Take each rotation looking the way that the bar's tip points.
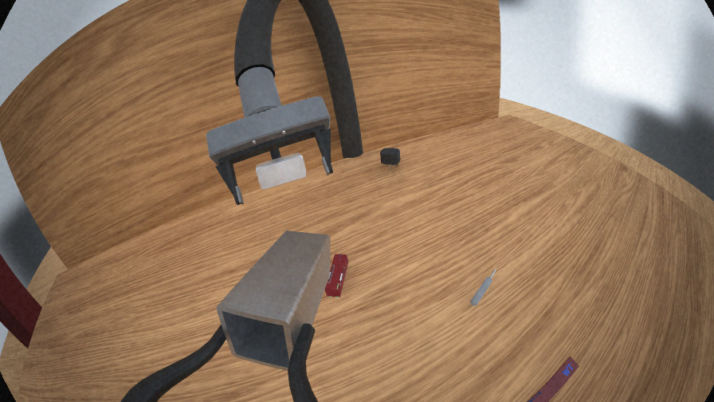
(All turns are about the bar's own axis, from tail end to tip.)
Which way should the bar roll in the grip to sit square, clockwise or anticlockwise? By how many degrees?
7 degrees anticlockwise
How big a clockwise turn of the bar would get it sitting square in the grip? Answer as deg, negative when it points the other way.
-7
